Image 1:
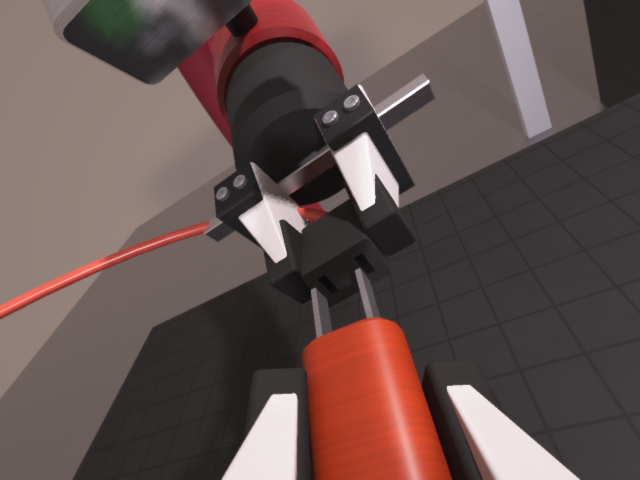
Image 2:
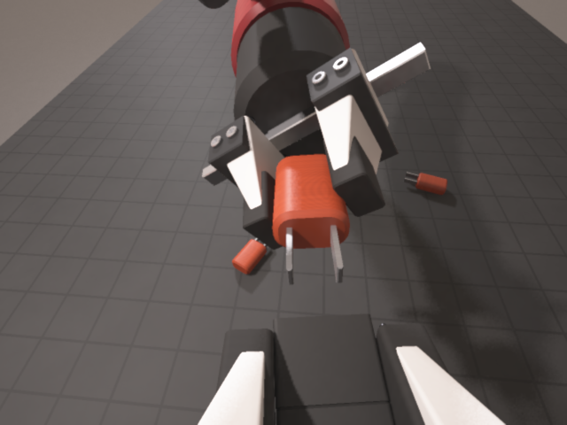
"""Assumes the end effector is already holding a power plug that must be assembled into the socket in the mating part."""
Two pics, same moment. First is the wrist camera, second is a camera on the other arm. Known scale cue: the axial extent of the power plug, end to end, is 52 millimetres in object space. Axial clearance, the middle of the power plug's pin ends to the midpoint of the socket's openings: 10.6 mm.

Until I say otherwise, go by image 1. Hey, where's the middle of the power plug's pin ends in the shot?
x=340, y=284
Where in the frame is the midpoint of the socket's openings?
x=346, y=275
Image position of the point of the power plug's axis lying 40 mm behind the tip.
x=376, y=459
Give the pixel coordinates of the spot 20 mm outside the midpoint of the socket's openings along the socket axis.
x=355, y=323
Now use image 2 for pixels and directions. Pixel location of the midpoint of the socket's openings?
x=319, y=326
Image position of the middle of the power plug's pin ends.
x=314, y=276
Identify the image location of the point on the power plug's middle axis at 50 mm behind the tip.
x=306, y=173
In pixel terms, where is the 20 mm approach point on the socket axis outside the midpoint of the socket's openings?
x=310, y=255
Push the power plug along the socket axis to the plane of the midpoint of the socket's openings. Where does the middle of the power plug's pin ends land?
x=320, y=318
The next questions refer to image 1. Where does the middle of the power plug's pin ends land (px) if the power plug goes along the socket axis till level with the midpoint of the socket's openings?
x=336, y=261
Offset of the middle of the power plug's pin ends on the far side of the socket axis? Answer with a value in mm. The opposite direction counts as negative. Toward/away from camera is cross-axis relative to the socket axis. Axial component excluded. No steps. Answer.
-5.3
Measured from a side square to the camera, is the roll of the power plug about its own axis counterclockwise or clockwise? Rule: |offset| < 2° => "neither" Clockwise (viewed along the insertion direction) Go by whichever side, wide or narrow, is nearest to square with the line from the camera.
Counterclockwise
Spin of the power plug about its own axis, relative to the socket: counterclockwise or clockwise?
Clockwise
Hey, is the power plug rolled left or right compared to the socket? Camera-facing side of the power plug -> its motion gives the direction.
Right
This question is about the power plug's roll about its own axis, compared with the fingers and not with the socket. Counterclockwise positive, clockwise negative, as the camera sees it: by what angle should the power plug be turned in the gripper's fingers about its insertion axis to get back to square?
-28°
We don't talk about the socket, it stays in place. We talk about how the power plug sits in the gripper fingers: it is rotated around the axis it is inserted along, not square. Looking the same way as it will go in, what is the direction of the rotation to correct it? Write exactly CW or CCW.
CW
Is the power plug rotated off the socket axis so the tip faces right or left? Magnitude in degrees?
Left, 2°
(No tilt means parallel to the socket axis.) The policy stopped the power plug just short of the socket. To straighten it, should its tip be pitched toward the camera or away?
Its tip should be pitched away from the camera.
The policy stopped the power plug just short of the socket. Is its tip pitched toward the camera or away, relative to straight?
Its tip is pitched toward the camera.
